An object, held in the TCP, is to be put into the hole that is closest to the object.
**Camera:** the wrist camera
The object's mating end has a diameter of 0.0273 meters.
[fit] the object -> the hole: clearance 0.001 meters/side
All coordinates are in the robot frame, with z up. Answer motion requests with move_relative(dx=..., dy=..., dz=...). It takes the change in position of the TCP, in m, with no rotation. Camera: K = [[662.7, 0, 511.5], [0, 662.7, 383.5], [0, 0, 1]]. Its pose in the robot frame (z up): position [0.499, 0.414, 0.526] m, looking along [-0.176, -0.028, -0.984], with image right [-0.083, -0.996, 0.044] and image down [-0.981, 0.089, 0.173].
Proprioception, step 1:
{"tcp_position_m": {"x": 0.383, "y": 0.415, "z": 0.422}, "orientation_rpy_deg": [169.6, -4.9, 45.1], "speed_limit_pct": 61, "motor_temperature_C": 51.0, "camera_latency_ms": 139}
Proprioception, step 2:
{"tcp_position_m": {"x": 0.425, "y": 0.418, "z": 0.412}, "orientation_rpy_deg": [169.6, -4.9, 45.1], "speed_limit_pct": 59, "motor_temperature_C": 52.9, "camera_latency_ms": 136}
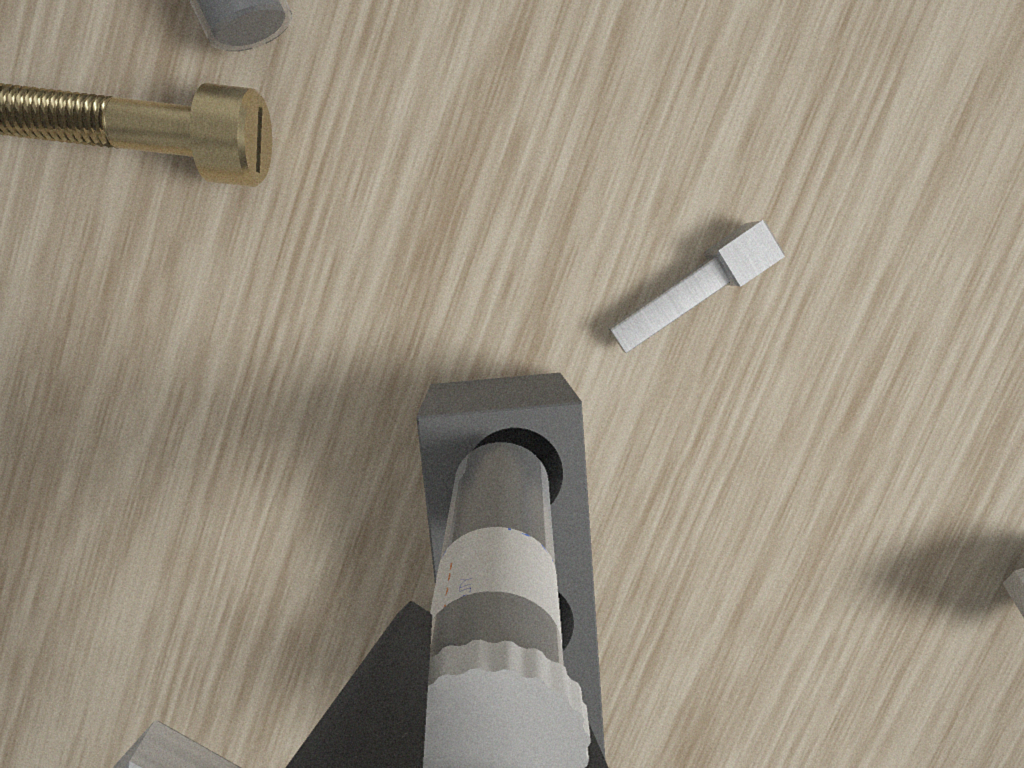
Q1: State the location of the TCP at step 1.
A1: {"x": 0.383, "y": 0.415, "z": 0.422}
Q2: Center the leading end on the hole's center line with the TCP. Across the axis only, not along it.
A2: move_relative(dx=0.001, dy=-0.004, dz=0.000)
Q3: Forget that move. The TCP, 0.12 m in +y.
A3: move_relative(dx=0.000, dy=0.120, dz=0.000)
